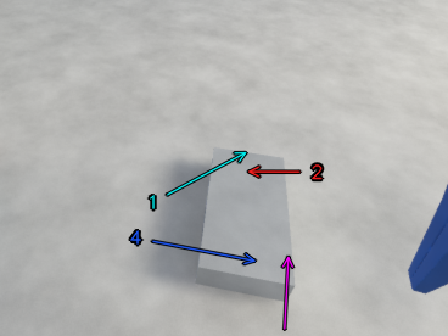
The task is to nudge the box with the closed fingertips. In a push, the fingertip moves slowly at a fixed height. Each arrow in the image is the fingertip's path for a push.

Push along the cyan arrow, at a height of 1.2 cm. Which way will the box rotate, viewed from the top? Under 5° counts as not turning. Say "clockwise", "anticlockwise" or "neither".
clockwise
